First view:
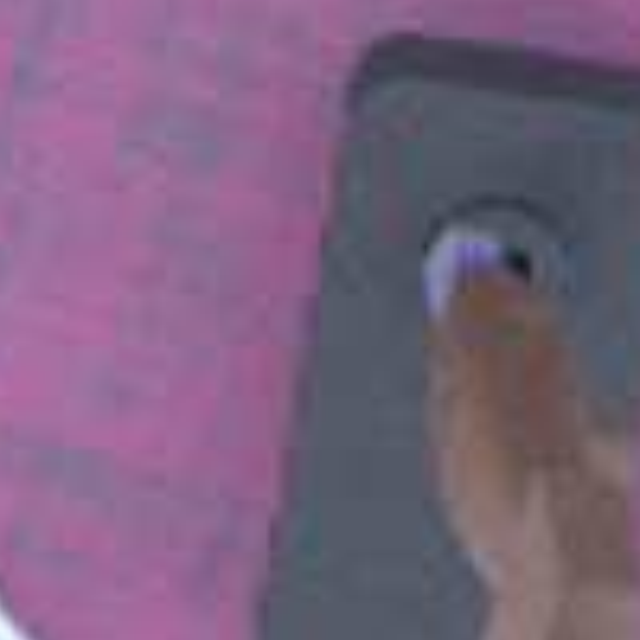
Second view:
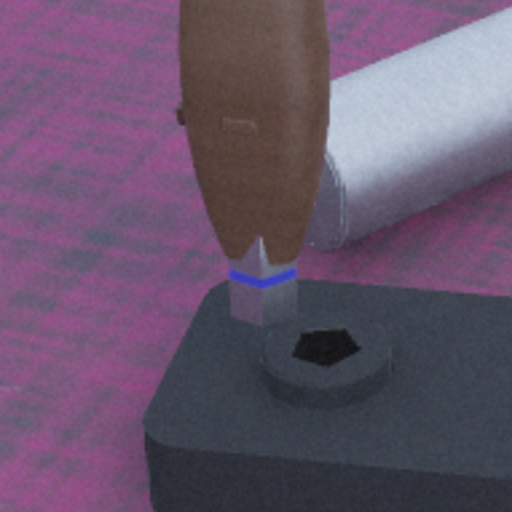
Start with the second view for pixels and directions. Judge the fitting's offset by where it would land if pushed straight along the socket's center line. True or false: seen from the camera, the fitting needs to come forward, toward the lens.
False

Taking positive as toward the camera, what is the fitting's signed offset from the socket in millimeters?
+1.8 mm

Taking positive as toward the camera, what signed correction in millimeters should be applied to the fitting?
-1.8 mm

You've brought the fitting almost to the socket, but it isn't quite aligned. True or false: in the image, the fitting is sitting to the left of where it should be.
True

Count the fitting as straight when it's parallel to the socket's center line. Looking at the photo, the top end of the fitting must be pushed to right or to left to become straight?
left

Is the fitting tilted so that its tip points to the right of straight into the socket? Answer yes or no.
no

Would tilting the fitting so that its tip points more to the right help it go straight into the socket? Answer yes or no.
yes

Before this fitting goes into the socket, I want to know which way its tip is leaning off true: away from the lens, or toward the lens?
Toward the lens

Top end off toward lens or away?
away

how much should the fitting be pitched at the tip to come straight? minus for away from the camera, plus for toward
-6°
